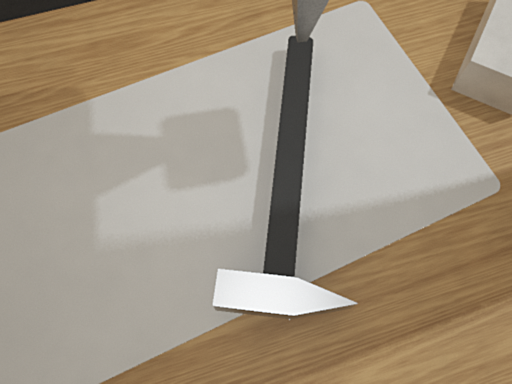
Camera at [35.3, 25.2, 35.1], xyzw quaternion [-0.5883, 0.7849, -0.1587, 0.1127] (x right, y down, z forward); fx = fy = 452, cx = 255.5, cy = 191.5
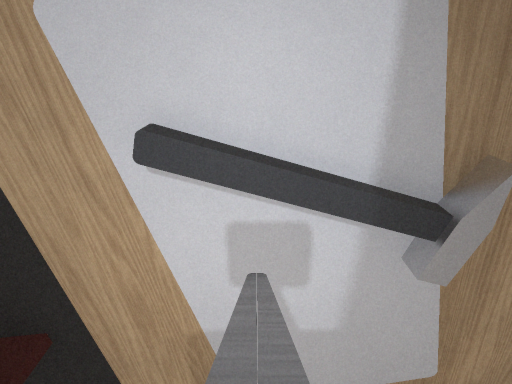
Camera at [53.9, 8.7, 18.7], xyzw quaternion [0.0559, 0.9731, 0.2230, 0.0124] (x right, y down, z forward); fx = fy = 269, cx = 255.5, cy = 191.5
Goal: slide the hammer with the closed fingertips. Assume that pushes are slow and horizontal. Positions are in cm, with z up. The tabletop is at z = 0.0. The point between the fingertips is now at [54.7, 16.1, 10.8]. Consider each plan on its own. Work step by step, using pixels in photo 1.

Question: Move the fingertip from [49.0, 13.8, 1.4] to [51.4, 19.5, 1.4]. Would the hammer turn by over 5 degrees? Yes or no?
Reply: Center of mass: [274, 275]
Path: [338, 165] to [262, 157]
Looking along the push, its line passes 9.7 cm right of the center of mass.
Pushing on the right turns it counterclockwise.
Answer: Yes

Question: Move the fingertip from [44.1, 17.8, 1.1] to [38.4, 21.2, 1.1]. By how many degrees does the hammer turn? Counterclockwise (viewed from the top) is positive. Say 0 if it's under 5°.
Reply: Center of mass: [274, 275]
Path: [311, 233] to [292, 317]
Looking along the push, its line passes 2.1 cm left of the center of mass.
Pushing on the left turns it clockwise.
Answer: -30

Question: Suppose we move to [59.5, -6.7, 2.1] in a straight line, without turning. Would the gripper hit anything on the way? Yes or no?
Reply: Path of the gripper's tip: [300, 39] to [503, 12]
Height above the table: 10.8 cm to 2.1 cm
After 21.3 cm, a finger hits the block at [491, 12].
Answer: Yes

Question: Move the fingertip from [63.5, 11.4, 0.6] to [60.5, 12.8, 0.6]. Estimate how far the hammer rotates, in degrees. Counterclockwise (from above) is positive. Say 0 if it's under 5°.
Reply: Center of mass: [274, 275]
Path: [307, 32] to [303, 60]
Looking along the push, its line passes 0.1 cm right of the center of mass.
That leaves almost no lever to turn it.
Answer: 0
